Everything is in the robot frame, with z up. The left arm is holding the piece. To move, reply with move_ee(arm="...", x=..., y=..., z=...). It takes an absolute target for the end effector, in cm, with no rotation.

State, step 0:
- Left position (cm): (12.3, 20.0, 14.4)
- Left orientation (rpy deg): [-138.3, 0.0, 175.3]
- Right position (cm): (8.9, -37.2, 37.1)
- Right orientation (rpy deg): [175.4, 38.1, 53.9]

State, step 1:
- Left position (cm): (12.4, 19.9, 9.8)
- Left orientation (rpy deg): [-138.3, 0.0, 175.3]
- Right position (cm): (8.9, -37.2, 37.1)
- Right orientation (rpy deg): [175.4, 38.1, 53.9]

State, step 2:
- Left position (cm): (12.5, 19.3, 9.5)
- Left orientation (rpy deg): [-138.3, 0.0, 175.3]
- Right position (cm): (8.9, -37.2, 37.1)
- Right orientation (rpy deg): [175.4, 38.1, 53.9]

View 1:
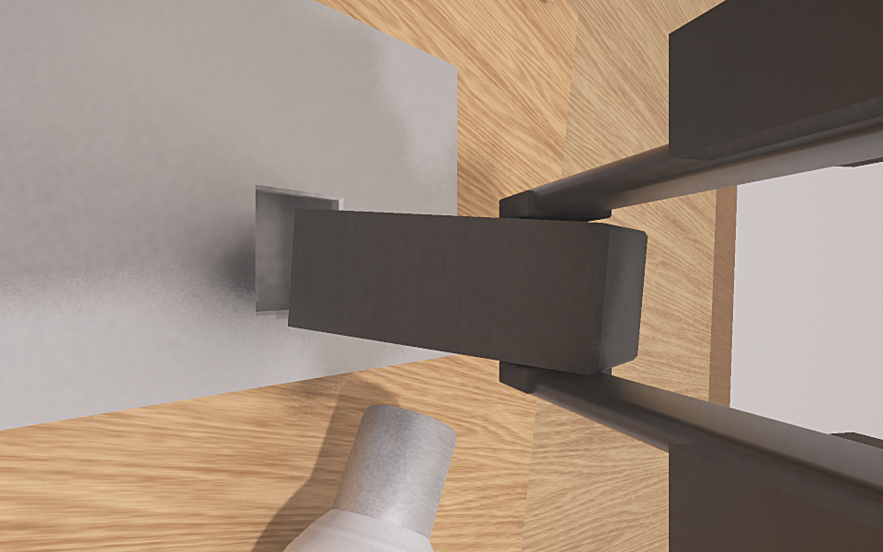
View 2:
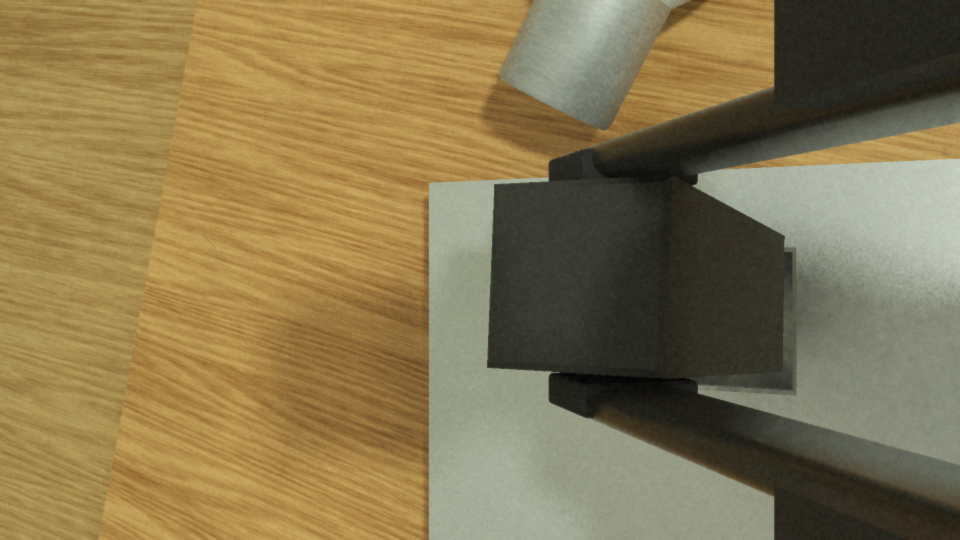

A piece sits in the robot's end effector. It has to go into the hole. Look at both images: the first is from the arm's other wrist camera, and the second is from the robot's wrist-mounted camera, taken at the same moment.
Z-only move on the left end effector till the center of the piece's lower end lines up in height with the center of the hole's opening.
move_ee(arm="left", x=12.5, y=19.3, z=8.5)

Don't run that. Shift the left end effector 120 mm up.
move_ee(arm="left", x=12.5, y=19.3, z=21.5)
